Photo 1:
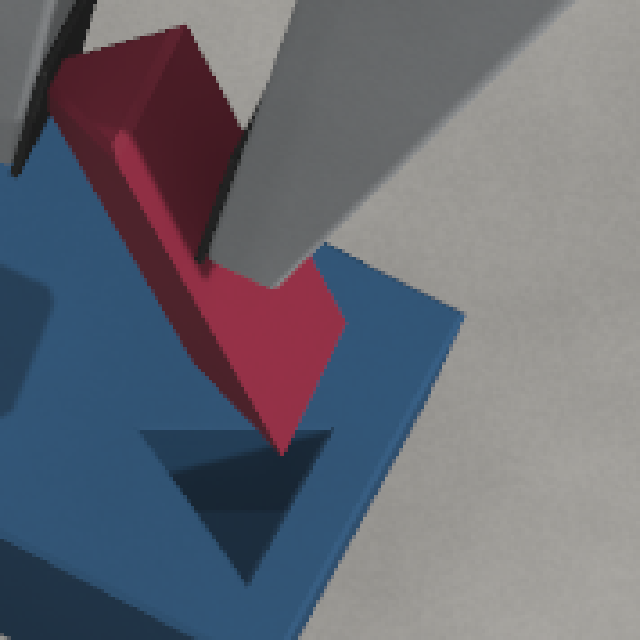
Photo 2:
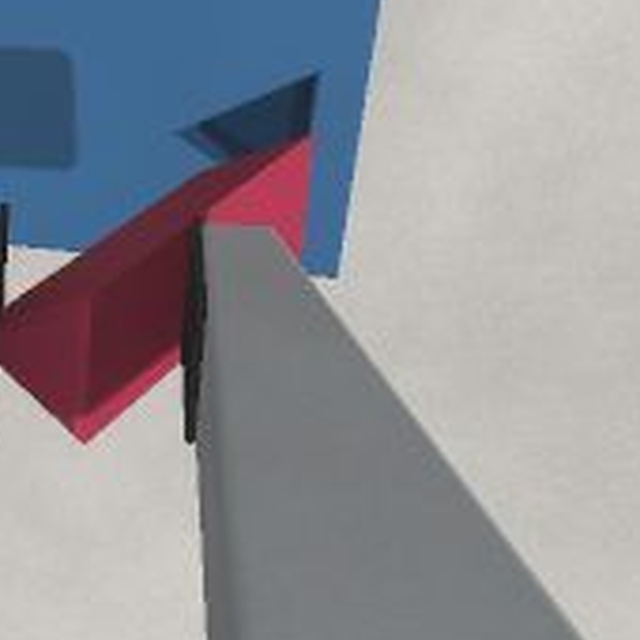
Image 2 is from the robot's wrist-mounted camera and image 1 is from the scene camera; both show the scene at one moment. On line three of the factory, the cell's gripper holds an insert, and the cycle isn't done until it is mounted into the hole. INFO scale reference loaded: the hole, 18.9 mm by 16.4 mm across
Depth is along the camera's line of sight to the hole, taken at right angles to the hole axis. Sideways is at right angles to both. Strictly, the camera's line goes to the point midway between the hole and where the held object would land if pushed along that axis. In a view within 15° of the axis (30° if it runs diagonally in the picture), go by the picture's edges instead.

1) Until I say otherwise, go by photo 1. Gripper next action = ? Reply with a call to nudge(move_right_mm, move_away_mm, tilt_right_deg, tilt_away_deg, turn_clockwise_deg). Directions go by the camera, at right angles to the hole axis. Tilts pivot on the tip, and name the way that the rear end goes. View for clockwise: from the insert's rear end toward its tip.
nudge(0.0, -0.9, 28, 2, 2)
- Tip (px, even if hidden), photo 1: [276, 385]
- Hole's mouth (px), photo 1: [238, 479]
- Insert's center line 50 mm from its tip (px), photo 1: [111, 90]
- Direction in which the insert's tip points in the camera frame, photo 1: [0.41, 0.50, 0.76]
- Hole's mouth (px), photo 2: [262, 142]
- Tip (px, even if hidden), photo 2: [273, 185]
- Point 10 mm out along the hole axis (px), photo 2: [267, 167]
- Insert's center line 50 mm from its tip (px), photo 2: [50, 355]
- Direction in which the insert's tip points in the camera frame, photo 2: [0.53, -0.33, 0.78]
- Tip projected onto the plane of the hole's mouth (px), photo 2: [262, 135]
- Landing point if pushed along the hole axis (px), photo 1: [241, 471]

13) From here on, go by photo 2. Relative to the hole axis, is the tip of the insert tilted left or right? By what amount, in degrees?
Right, 28 degrees

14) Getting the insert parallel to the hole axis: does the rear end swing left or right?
Right

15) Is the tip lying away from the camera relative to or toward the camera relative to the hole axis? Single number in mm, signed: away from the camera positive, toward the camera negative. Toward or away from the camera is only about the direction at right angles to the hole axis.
-1

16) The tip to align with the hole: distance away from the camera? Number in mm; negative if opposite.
1
